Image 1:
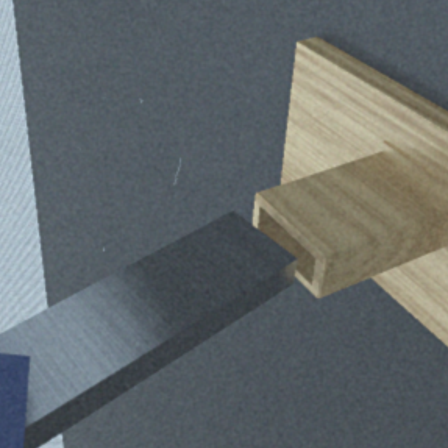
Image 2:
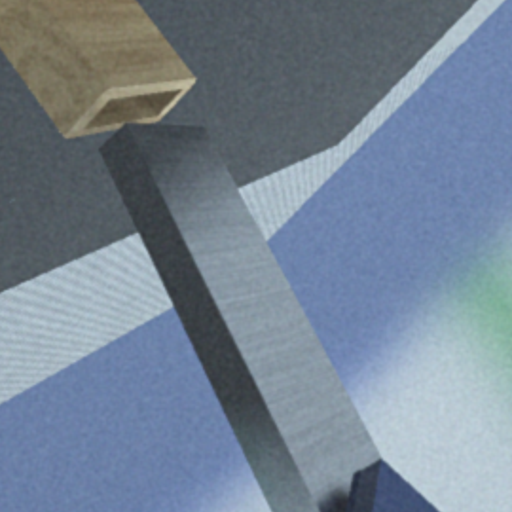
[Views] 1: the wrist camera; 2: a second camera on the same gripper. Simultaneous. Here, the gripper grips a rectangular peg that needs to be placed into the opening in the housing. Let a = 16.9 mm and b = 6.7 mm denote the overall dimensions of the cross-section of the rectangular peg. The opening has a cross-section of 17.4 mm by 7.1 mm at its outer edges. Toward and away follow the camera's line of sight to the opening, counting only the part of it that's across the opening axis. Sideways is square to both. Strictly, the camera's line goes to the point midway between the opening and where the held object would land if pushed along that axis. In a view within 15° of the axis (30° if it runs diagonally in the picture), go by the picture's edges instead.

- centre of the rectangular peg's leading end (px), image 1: (262, 246)
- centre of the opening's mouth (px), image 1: (284, 244)
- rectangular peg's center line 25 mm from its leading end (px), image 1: (172, 298)
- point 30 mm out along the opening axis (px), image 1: (159, 290)
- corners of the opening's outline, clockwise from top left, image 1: (259, 205), (315, 258), (311, 285), (257, 231)
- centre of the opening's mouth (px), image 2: (135, 108)
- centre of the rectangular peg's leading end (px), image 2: (153, 137)
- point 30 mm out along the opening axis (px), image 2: (247, 258)
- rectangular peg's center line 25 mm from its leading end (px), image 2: (222, 272)
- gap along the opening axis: 5.3 mm
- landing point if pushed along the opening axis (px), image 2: (134, 111)
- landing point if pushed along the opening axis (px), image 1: (283, 238)
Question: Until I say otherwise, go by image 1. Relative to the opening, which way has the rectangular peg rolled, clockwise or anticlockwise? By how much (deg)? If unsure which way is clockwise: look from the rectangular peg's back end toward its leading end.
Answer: clockwise, 1.4°
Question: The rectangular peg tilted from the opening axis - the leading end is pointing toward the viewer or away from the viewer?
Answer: away
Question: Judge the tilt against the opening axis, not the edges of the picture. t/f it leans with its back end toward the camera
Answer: true
